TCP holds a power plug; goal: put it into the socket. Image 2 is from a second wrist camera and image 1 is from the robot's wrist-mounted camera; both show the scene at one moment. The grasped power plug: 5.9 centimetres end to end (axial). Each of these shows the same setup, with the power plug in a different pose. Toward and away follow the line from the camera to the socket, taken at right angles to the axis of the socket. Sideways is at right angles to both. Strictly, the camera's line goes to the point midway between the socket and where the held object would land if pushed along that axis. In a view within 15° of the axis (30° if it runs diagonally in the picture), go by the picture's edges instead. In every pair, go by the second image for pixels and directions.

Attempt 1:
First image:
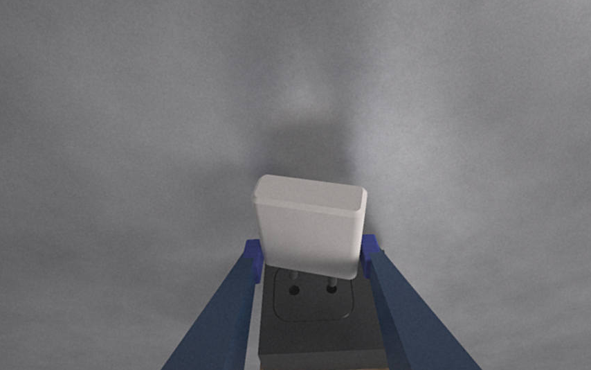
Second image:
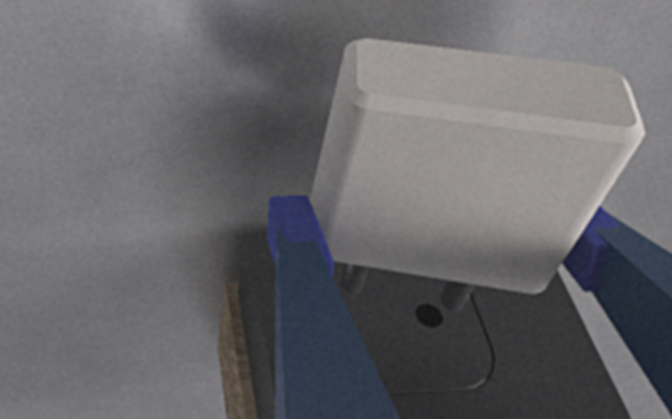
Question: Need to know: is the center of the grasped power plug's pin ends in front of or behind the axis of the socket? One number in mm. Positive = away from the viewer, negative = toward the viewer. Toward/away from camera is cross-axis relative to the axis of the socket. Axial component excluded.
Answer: -1.8
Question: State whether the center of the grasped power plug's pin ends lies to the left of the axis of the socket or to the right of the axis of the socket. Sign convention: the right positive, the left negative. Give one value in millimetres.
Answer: 1.2
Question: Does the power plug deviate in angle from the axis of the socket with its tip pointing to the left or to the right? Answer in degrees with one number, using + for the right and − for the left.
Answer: 0
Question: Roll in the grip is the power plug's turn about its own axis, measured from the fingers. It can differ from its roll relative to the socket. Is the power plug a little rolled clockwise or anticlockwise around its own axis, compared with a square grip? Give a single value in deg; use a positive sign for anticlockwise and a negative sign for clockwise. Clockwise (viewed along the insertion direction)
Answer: -14
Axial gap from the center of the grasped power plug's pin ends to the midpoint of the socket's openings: 13.3 mm

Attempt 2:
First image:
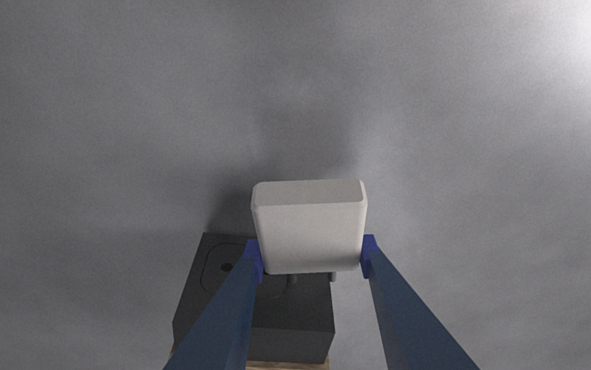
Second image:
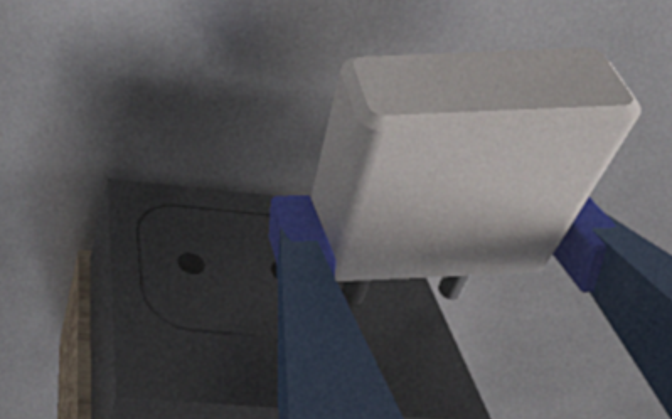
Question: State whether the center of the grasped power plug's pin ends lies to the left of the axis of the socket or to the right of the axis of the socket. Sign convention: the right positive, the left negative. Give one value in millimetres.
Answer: 29.5
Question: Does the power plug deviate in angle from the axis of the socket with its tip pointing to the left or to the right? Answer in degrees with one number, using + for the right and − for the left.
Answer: 5
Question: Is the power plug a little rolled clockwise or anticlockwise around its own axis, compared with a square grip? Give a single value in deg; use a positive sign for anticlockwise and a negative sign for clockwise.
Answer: 0
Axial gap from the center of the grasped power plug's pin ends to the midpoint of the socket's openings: 2.5 mm

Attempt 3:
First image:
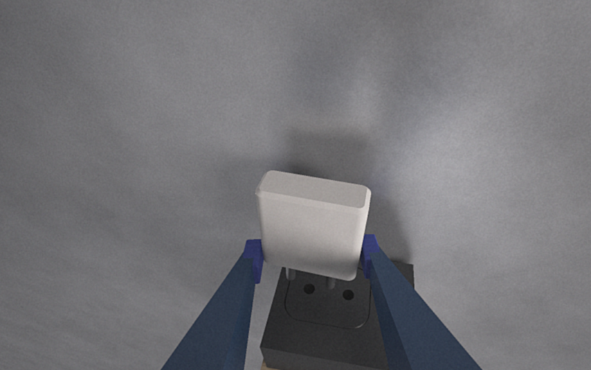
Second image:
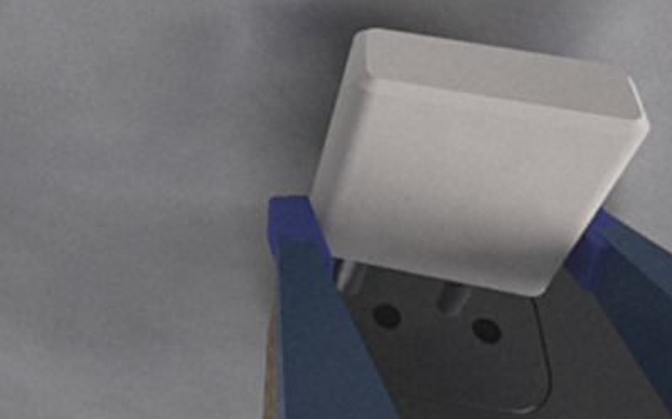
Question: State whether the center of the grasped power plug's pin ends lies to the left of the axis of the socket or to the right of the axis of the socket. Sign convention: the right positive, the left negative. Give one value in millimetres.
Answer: -8.3
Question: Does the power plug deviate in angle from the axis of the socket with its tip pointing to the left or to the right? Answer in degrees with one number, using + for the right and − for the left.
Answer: -1
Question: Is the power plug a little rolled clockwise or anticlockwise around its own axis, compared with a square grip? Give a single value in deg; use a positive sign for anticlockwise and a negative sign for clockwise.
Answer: -15
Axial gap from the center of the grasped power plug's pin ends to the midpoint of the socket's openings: 6.4 mm
